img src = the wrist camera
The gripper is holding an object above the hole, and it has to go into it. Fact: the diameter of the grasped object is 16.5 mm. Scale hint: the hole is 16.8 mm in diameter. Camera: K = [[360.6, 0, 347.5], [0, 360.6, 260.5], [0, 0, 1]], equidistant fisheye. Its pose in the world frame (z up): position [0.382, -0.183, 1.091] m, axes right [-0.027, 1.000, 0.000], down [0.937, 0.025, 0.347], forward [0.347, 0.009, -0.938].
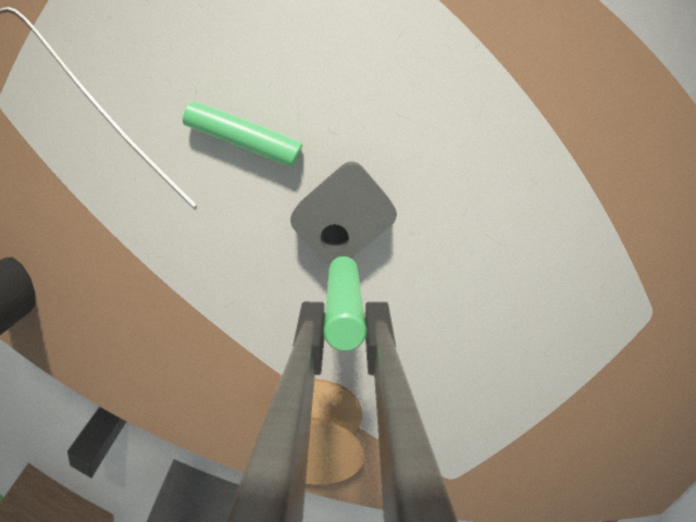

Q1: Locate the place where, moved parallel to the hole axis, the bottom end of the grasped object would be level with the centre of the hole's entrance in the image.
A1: (343, 265)
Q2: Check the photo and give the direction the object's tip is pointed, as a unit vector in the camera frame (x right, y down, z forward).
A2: [-0.02, -0.30, 0.95]
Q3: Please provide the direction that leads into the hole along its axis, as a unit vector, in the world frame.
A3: [0.00, 0.00, -1.00]
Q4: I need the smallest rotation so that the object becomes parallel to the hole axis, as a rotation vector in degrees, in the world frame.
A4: [1, 3, 0]
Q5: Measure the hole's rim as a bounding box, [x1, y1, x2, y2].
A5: [320, 224, 348, 251]
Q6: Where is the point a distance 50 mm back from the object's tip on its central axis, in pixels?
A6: (344, 306)
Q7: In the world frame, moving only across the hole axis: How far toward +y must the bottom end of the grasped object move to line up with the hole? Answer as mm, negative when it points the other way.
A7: -5.6
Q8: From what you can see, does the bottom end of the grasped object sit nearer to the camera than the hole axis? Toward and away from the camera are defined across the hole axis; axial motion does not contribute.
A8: No
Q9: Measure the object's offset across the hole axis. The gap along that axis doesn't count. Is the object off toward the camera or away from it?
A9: away
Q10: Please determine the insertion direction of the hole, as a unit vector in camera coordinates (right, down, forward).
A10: [0.00, -0.35, 0.94]
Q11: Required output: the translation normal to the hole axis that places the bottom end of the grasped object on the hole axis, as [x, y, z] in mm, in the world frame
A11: [-16.9, -5.6, 0.0]
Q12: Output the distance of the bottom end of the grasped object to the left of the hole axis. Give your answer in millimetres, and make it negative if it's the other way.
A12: -6.4
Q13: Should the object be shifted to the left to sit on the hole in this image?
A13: Yes
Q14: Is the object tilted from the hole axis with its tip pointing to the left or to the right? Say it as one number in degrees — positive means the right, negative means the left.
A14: -1
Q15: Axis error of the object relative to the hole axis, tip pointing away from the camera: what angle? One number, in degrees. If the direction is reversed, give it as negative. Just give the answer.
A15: 3
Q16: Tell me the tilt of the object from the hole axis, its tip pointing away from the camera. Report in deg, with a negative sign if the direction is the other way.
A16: 3
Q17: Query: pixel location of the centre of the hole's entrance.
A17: (334, 238)
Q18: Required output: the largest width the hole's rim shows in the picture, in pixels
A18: 29 px
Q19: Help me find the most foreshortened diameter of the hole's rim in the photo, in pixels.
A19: 27 px
